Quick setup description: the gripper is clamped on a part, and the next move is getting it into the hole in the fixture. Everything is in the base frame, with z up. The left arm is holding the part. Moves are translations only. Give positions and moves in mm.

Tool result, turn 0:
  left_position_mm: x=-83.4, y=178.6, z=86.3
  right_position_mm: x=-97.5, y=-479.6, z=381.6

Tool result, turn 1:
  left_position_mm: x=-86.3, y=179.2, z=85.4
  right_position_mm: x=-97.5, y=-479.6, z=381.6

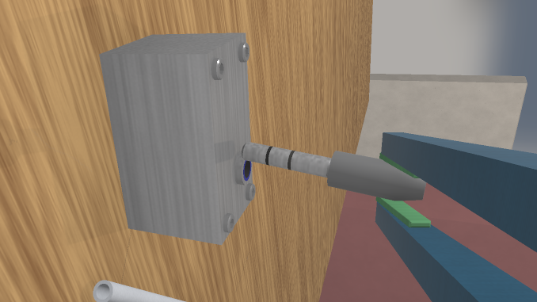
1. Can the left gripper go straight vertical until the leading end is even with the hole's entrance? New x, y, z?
x=-86.3, y=179.2, z=85.0
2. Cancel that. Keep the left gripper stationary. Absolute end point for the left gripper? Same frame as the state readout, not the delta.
x=-86.3, y=179.2, z=85.4
